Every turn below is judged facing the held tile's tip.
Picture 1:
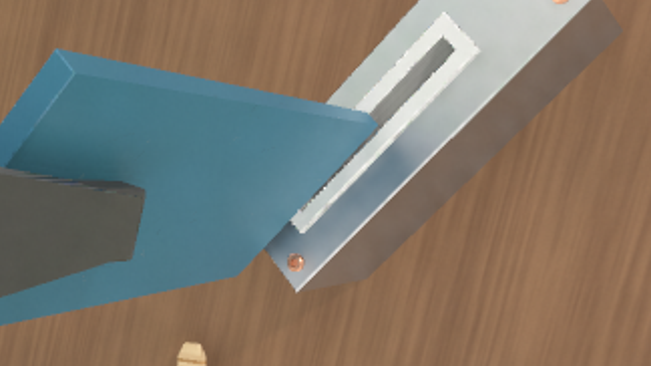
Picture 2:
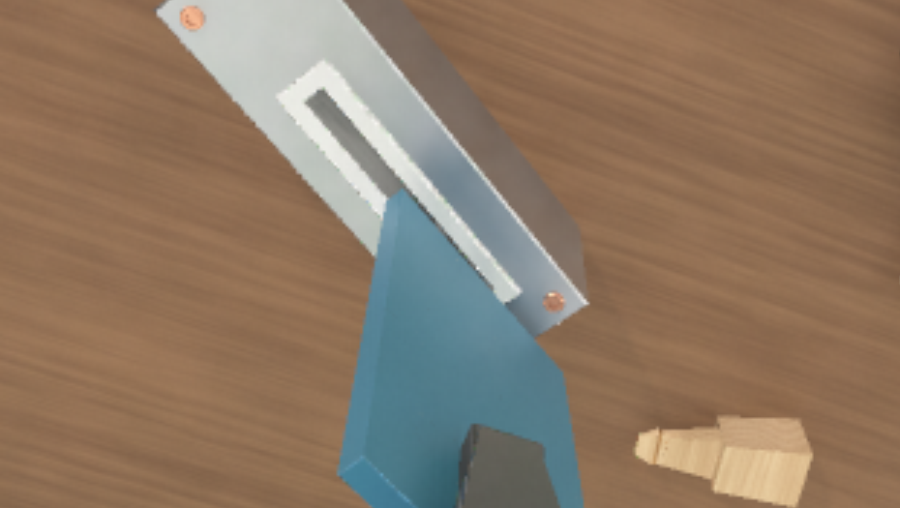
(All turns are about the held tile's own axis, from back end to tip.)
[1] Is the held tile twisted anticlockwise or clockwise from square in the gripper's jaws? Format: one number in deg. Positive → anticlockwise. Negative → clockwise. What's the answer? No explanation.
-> 32
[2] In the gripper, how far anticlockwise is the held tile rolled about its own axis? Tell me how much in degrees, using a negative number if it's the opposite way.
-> 32
